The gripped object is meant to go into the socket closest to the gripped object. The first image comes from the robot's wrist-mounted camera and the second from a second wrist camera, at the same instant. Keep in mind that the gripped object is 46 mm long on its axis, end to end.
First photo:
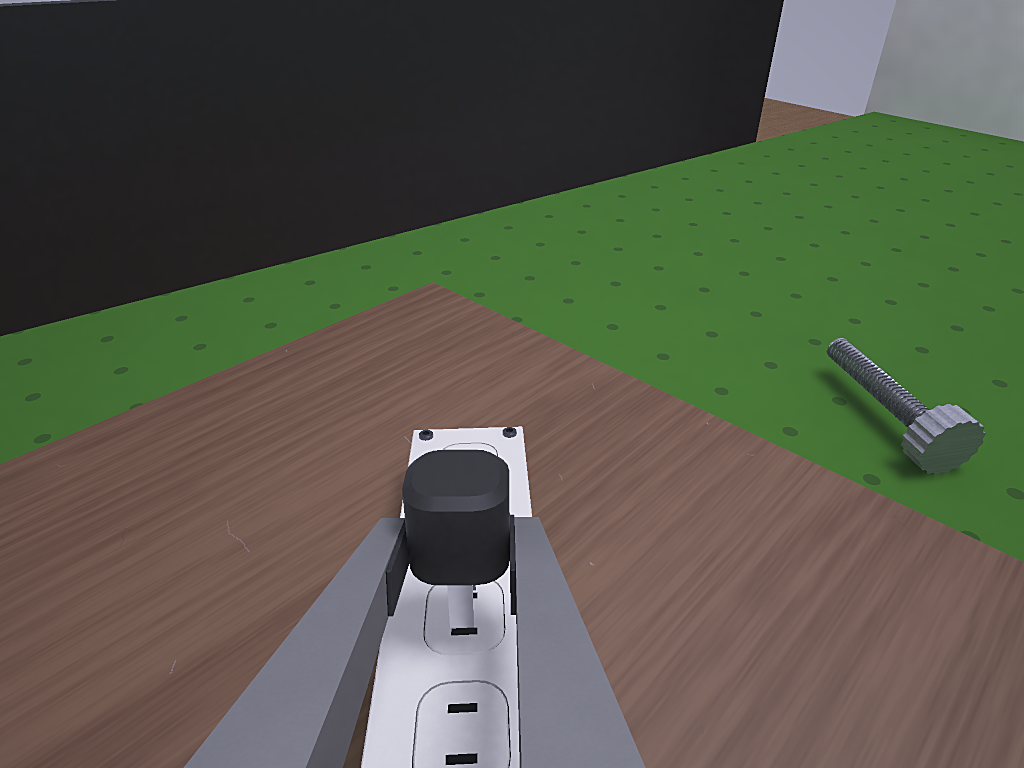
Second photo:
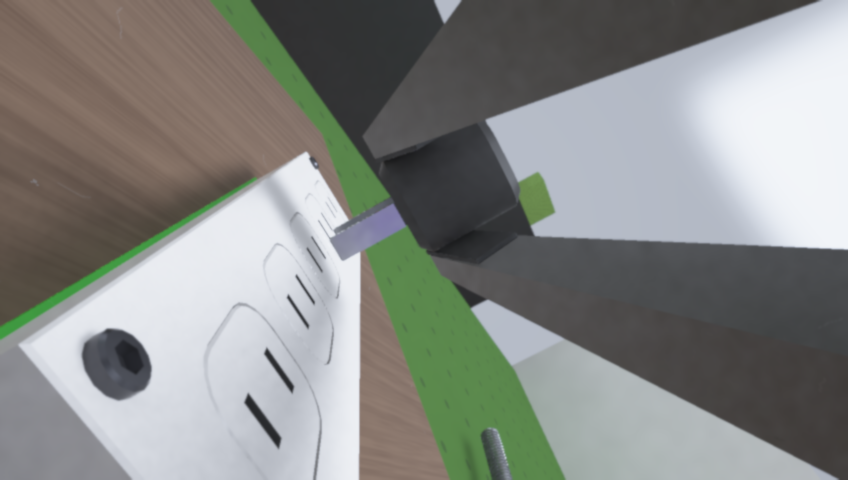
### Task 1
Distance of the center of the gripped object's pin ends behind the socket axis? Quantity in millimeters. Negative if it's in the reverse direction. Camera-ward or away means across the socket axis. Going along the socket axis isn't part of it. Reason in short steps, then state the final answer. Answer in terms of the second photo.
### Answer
The second photo: tip at (337, 244), socket at (316, 253)
The first photo: tip at (463, 607), socket at (464, 613)
Let g be the gap along the axis, d the offset away from the second photo's camera, and s the offset downward in the second photo
s ≈ 0.6 mm
In the second photo it looks 5.4 mm out along the axis: 0.98 g + 0.2 d = 5.4
In the first photo it looks 1.5 mm out along the axis: 0.67 g + 0.72 d - 0.18 s = 1.5
Solving: g = 6.2 mm, d = -3.6 mm
Final answer: -3.6
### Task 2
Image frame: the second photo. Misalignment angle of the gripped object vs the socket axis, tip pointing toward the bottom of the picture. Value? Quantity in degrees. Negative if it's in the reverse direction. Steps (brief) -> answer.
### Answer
Tip at (337, 244)
30 mm back along its center line: (441, 186)
If it were straight, that would be at (441, 185)
The difference has a component of 1.2 px toward the bottom of the picture
At about 4.01 px/mm, that's 1.2 / 4.01 = 0.3 mm
Its rear end leans asin(0.3 / 30) = 1° that way, so its tip points toward the top of the picture
Final answer: -1
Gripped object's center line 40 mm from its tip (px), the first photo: (457, 490)
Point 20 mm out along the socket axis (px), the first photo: (461, 560)
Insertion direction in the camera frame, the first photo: [0.01, 0.87, 0.49]
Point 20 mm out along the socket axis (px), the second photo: (384, 214)
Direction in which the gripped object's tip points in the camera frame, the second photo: [-0.87, 0.49, 0.01]
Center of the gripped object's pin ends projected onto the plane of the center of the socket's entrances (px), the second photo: (315, 257)
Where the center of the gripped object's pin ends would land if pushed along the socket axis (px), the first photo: (464, 623)
